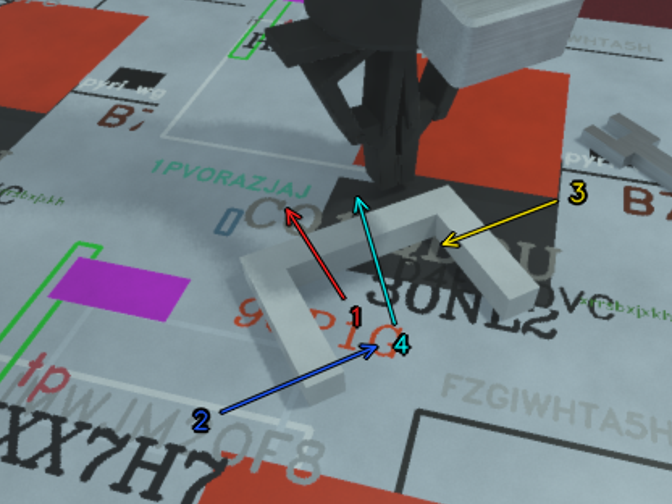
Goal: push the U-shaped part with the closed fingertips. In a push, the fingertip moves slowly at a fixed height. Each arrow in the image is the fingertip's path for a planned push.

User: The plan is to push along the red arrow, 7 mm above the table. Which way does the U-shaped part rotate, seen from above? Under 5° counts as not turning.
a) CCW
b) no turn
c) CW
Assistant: c
